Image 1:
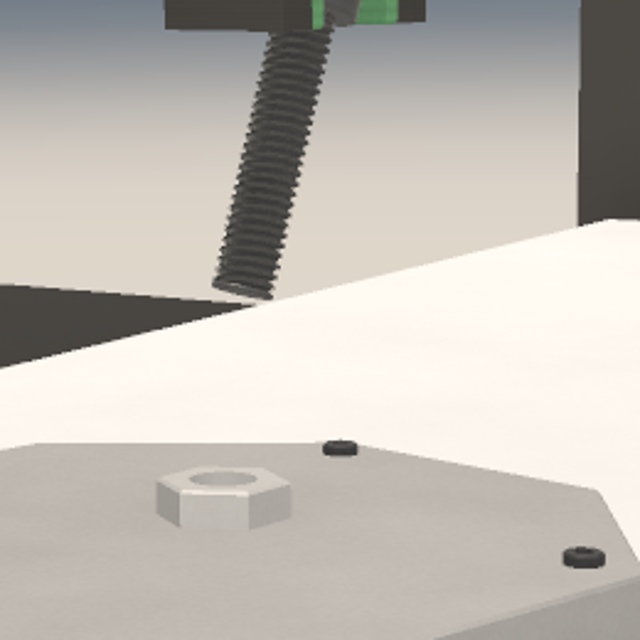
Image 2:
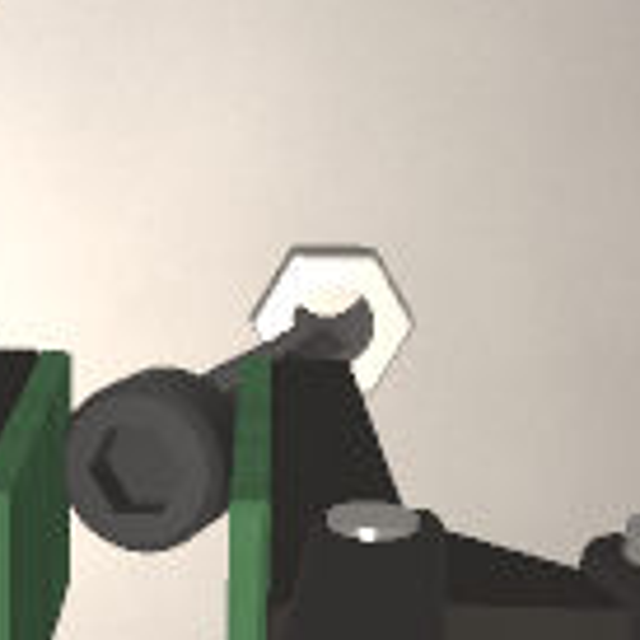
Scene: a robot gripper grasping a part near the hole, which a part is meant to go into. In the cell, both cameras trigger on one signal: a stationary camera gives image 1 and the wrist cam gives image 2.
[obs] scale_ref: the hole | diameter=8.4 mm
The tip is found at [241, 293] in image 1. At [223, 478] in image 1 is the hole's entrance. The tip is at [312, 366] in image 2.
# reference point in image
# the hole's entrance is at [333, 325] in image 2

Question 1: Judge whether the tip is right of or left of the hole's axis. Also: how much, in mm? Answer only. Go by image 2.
2.5 mm left

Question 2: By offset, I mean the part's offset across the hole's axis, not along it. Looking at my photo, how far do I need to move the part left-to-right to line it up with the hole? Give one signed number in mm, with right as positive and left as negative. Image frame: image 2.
+2.5 mm

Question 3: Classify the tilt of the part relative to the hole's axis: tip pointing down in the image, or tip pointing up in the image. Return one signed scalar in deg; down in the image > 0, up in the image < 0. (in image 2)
3

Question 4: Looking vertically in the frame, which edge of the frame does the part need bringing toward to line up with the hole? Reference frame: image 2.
The bottom edge

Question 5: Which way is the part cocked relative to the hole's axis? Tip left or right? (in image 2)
right

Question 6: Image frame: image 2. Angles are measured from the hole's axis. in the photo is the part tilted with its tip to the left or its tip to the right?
right
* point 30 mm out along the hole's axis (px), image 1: [221, 233]
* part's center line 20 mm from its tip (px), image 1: [278, 132]
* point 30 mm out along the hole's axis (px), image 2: [342, 399]
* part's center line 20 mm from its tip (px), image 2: [237, 410]
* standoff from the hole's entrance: 22.6 mm
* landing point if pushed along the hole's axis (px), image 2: [308, 313]
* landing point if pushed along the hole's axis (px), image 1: [243, 476]
